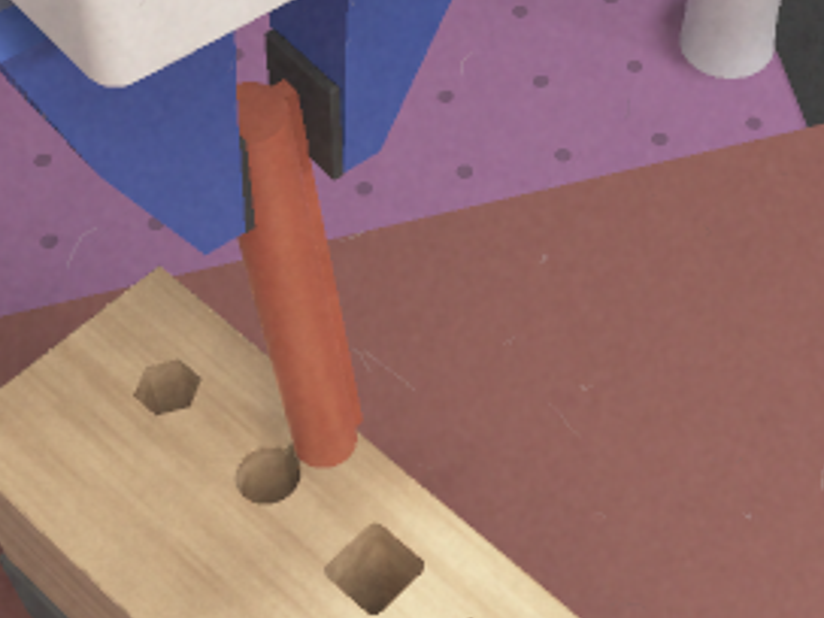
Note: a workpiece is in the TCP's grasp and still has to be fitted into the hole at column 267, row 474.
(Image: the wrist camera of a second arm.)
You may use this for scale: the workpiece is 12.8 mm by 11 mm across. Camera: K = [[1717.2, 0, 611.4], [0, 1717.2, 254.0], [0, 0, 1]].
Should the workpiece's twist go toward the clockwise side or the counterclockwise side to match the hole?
counterclockwise

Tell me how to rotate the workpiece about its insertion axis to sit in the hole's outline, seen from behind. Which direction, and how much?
Counterclockwise, 6 degrees

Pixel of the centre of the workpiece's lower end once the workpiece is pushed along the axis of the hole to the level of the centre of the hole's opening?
[329, 461]

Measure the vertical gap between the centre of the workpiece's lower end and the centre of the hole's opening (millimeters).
8 mm

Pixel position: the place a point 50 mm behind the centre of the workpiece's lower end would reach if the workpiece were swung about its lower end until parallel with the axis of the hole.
[295, 277]

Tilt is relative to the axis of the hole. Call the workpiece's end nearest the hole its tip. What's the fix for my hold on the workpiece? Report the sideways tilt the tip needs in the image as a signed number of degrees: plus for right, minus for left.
-2°

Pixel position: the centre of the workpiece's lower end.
[325, 440]

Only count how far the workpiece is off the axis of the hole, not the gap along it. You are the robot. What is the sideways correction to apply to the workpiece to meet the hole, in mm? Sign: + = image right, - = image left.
-11 mm

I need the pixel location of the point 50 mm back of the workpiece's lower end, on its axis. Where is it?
[286, 278]
